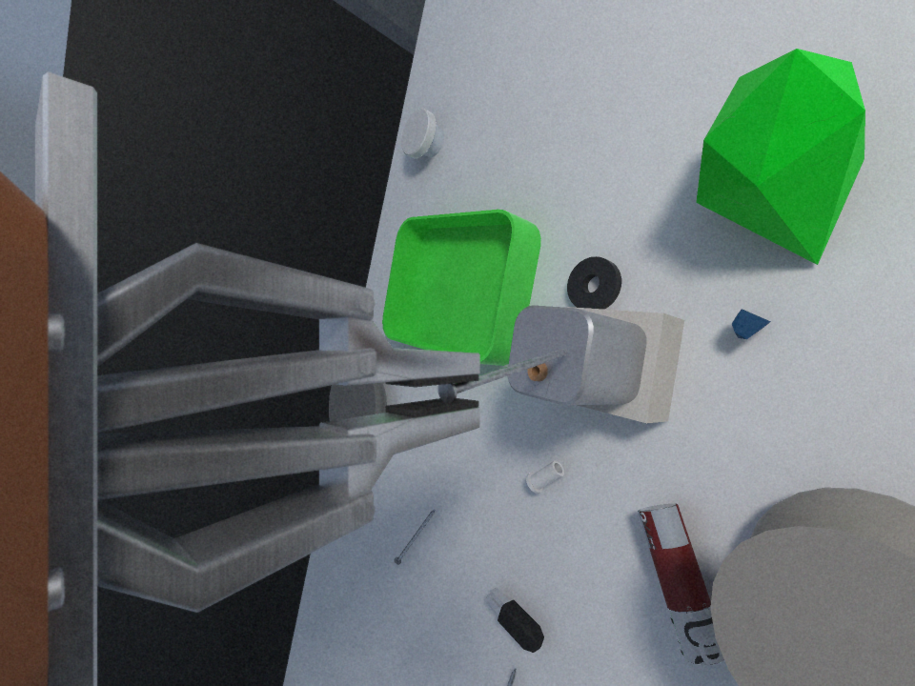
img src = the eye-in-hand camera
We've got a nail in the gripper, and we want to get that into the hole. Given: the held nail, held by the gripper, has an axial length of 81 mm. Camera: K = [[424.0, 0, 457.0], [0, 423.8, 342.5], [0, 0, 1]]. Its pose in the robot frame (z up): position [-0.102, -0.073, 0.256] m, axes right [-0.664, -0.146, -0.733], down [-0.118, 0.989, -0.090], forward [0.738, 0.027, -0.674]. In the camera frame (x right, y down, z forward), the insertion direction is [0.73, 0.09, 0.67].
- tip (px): (568, 350)
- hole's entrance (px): (535, 371)
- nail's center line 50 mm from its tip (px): (503, 372)
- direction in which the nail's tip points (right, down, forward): [0.67, -0.15, 0.73]
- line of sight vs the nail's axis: 29.6°
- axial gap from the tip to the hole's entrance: 0.2 mm
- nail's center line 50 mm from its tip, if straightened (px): (494, 340)
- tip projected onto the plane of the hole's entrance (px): (569, 350)
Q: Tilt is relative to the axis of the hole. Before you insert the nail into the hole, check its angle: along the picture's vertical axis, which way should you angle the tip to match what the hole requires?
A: Down
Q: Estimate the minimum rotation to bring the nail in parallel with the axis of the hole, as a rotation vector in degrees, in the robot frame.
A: [13, 6, 0]
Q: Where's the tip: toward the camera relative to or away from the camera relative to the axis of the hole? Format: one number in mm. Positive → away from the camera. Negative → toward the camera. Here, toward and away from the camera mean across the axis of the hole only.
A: -17.5
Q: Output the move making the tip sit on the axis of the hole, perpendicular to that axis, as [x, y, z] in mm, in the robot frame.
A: [16.7, 12.3, 0.0]
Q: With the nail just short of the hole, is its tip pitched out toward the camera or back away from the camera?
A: Back away from the camera
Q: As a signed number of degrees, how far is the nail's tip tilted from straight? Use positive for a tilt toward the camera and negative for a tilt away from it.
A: -5.5°
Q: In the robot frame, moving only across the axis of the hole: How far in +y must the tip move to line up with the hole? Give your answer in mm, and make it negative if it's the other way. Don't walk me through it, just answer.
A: 12.3
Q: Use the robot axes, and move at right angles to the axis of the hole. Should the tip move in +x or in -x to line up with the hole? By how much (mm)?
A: +x, 16.7 mm
